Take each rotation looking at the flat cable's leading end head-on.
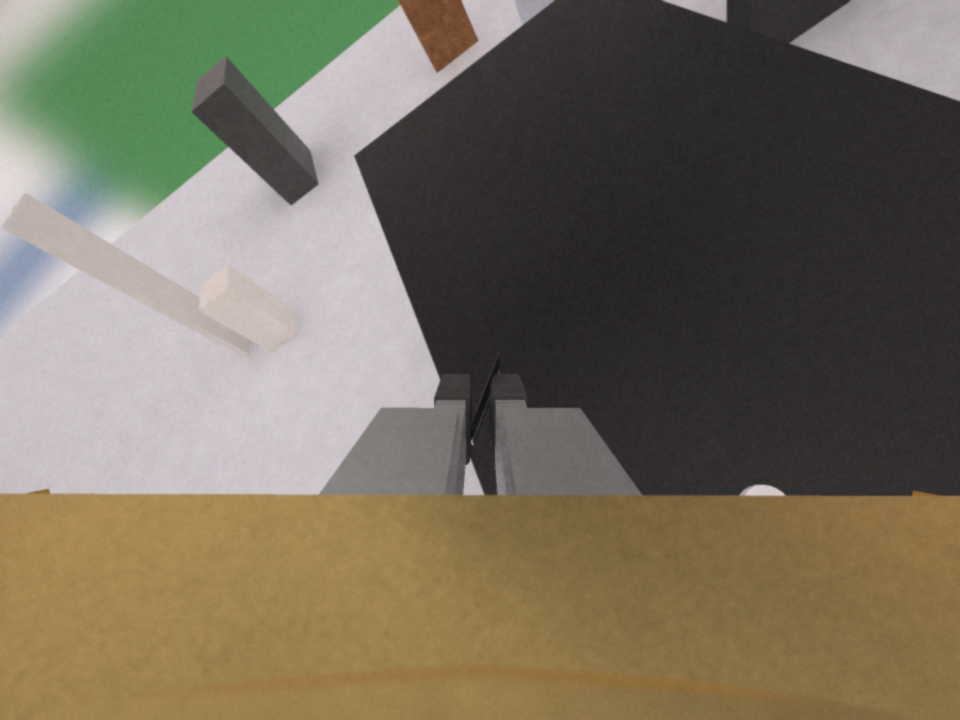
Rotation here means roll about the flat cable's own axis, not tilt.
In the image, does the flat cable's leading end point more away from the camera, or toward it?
Away
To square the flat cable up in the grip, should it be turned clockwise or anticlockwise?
Clockwise
